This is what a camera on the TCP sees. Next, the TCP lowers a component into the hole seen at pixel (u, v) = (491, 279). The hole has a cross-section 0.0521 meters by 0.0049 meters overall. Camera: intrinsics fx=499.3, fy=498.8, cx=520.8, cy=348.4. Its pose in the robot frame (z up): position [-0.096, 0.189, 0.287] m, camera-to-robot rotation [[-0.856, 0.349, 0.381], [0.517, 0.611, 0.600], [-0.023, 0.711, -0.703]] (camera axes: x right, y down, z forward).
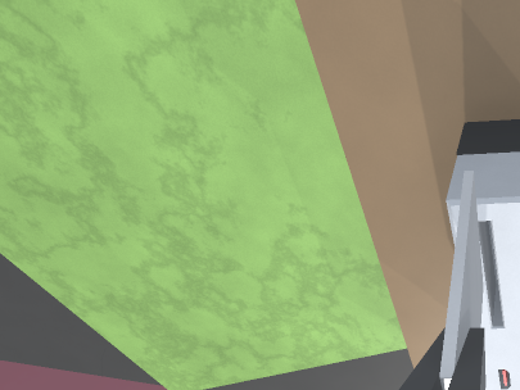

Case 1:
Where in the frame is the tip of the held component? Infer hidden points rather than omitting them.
[474, 234]
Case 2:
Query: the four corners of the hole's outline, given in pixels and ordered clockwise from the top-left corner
[476, 222], [490, 221], [503, 327], [492, 327]
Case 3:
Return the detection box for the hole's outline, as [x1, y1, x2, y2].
[476, 221, 503, 327]
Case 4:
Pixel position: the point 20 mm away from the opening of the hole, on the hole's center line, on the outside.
[487, 312]
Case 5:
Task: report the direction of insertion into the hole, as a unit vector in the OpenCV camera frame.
[0.02, -0.71, 0.70]
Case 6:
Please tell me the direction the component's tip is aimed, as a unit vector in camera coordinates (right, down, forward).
[0.00, -0.79, 0.61]
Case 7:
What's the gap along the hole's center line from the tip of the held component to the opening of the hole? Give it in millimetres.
9.1 mm
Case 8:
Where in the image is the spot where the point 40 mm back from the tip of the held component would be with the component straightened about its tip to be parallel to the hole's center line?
[462, 309]
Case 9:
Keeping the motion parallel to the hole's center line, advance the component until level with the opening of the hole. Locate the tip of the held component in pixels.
[477, 220]
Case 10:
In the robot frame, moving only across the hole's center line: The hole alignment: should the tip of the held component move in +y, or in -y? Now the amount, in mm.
+y, 24.8 mm
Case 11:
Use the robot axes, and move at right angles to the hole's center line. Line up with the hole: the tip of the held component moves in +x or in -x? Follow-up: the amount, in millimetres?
+x, 10.2 mm
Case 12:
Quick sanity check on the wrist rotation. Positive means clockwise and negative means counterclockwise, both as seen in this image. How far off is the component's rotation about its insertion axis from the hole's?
4°
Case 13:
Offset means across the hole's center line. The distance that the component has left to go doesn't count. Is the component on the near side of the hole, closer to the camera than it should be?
Yes
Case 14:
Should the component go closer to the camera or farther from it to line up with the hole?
Farther
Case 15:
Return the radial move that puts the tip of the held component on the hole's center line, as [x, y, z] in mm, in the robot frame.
[10.2, 24.8, 0.0]
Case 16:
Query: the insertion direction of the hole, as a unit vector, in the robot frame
[0.00, 0.00, -1.00]
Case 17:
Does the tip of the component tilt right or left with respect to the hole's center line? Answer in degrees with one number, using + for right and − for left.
-3
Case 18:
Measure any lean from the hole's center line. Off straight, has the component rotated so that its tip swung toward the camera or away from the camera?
Toward the camera
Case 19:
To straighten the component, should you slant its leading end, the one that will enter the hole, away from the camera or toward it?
away
